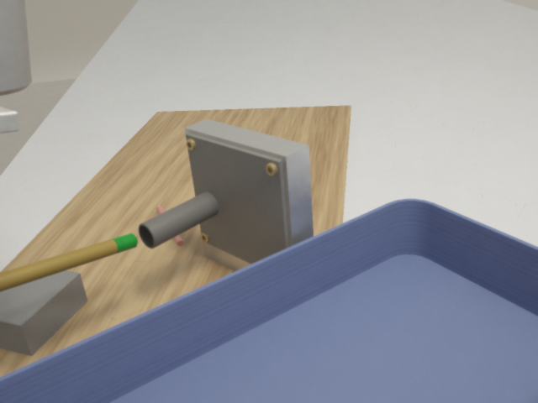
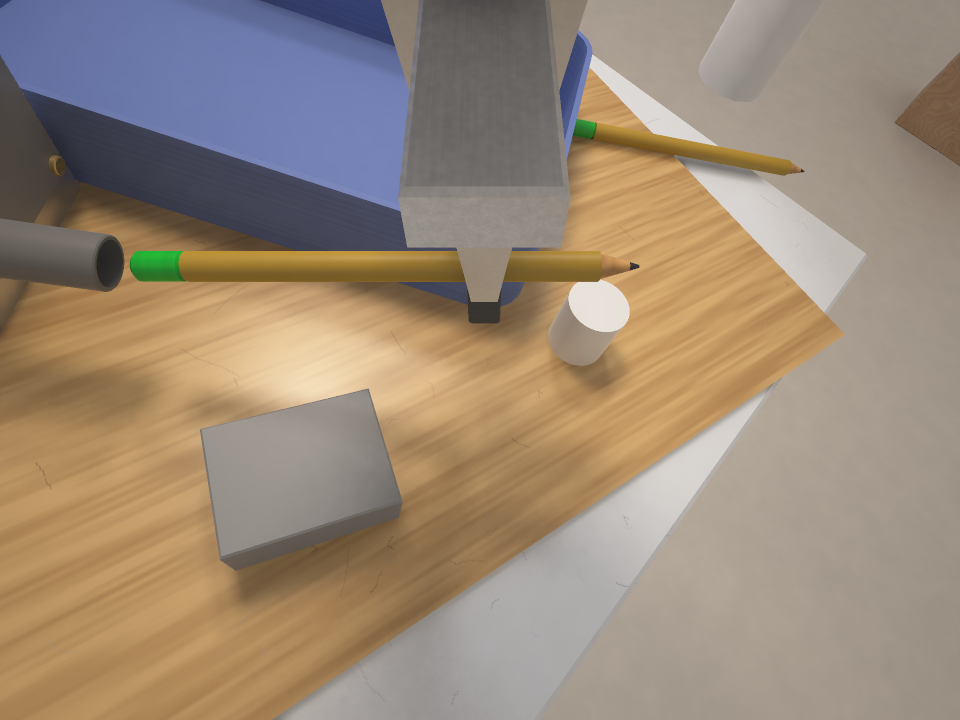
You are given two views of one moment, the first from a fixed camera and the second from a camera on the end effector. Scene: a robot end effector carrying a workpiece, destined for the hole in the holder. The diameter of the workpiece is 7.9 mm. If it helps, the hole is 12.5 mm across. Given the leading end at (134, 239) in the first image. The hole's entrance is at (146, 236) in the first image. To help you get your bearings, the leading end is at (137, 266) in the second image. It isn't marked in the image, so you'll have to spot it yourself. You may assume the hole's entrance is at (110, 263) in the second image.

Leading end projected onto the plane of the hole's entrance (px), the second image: (107, 262)
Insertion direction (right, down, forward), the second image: [-0.98, -0.13, -0.15]
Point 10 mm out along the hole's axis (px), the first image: (130, 244)
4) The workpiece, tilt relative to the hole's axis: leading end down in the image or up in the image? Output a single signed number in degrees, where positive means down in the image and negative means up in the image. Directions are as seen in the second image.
8
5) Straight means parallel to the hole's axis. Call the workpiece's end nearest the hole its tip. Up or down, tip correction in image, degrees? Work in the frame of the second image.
Up 8°
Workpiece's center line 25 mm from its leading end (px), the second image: (232, 266)
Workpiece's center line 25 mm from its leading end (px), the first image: (92, 253)
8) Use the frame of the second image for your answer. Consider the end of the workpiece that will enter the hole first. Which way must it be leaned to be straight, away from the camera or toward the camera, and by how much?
Toward the camera, 8°
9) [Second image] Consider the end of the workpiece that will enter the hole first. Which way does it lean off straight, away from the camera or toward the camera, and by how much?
Away from the camera, 8°
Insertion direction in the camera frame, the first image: [0.69, -0.38, 0.61]
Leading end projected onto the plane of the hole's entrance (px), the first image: (145, 234)
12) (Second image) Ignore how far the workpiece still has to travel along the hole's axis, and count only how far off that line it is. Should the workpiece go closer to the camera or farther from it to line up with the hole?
Farther
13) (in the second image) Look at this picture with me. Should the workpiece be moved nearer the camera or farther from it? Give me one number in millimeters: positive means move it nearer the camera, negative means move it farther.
-1 mm
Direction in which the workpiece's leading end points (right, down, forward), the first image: [0.67, -0.22, 0.71]
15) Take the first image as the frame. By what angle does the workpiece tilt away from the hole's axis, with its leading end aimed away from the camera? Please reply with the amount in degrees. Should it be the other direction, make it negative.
8
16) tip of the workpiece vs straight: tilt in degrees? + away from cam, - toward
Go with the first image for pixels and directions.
+8°
